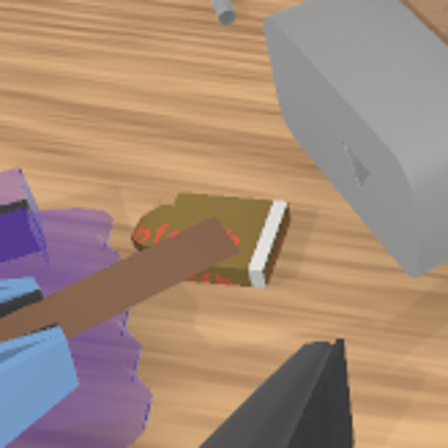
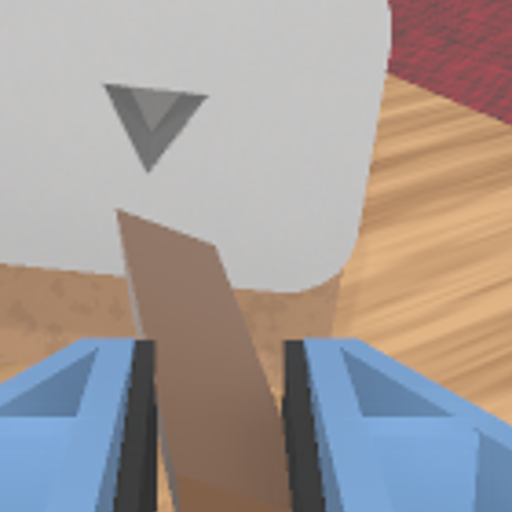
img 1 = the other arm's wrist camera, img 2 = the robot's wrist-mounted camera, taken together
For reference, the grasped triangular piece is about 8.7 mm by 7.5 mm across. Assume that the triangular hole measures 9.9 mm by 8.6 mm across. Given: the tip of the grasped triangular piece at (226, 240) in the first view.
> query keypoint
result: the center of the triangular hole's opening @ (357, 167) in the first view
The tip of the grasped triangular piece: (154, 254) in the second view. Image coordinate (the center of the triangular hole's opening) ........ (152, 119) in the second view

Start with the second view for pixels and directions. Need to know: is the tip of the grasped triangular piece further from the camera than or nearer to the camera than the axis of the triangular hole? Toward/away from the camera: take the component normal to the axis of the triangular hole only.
Further
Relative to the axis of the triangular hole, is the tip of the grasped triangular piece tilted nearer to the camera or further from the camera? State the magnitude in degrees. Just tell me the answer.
Further, 7 degrees
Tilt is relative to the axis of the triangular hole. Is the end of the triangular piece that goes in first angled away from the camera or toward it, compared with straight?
away
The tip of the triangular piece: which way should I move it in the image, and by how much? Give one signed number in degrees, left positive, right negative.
-7°
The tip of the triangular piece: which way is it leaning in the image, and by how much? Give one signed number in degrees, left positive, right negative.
7°
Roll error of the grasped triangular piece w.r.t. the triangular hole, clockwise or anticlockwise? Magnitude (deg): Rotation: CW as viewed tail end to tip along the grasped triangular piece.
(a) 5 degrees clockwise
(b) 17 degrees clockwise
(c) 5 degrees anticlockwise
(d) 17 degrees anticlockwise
b
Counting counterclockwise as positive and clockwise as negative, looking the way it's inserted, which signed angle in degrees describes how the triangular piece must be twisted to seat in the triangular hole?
17°
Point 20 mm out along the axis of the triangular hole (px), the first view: (262, 213)
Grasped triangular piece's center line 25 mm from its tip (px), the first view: (93, 306)
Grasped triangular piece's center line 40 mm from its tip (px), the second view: (215, 479)
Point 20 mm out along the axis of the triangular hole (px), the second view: (144, 203)
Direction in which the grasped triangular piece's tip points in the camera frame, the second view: [-0.13, -0.41, 0.90]
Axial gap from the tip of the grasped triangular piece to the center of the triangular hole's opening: 28.0 mm
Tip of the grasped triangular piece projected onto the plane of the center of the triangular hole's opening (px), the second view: (164, 129)
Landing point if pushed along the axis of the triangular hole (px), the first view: (360, 174)
